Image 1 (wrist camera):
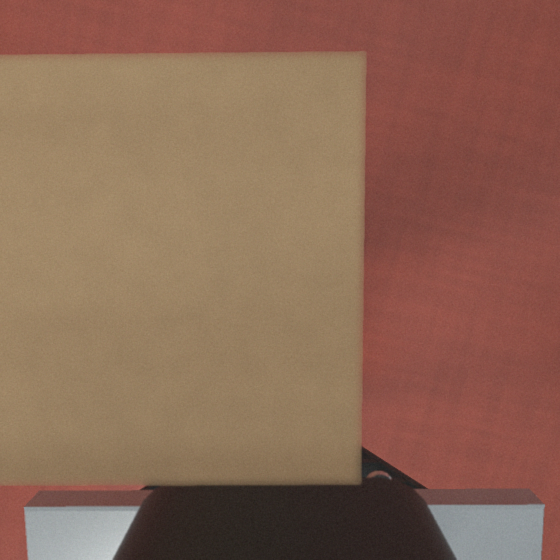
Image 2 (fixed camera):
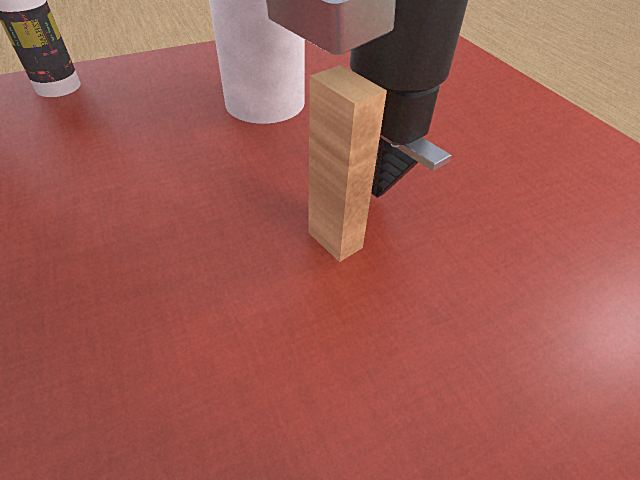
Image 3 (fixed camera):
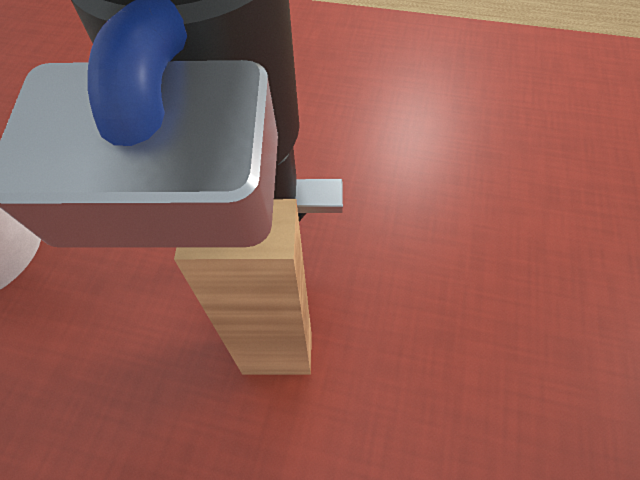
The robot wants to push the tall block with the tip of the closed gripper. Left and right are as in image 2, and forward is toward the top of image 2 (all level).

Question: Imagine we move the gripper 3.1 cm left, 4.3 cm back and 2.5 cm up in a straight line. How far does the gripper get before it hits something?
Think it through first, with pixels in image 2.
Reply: Path of the gripper's tip: (377, 193) to (340, 207)
Height above the table: 0.6 cm to 3.1 cm
After 1.6 cm, the body of the gripper hits the tall block at (350, 74).
Answer: About 1.6 cm
